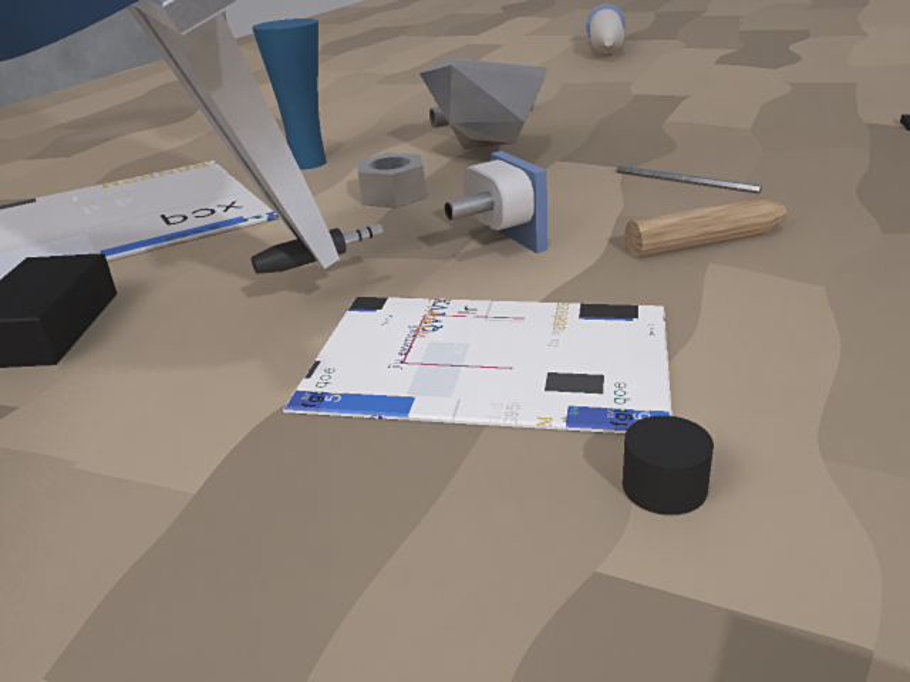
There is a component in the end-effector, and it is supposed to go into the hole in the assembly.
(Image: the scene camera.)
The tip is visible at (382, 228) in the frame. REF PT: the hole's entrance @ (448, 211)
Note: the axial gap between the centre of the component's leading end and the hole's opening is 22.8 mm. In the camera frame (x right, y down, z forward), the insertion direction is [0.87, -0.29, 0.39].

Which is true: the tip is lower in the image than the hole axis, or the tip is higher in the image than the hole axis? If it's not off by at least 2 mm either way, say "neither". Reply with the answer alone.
neither

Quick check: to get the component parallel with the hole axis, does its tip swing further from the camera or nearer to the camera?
nearer

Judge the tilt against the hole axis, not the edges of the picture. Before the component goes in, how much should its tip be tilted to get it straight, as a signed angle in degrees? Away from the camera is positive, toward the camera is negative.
-2.6°

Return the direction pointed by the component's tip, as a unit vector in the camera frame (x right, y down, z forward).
[0.85, -0.32, 0.42]

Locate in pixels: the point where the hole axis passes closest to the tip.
(383, 228)

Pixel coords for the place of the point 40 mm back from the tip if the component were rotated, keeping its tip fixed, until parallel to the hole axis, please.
(254, 261)

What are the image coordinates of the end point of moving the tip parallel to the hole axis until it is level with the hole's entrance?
(447, 211)
